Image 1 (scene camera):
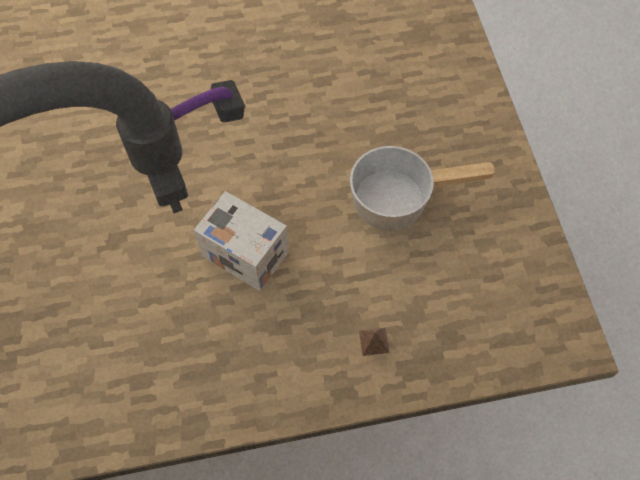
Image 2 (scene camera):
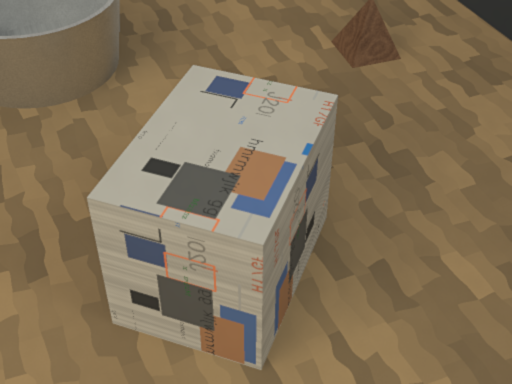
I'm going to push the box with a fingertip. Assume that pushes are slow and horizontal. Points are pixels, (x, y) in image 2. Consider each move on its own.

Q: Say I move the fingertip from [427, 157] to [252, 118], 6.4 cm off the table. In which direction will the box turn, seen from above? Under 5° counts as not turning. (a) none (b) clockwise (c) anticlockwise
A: c

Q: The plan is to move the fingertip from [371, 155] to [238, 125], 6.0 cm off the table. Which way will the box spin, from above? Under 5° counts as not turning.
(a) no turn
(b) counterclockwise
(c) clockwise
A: b

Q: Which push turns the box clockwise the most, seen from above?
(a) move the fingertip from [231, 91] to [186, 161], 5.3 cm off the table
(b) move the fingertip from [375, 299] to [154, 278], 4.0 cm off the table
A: (b)
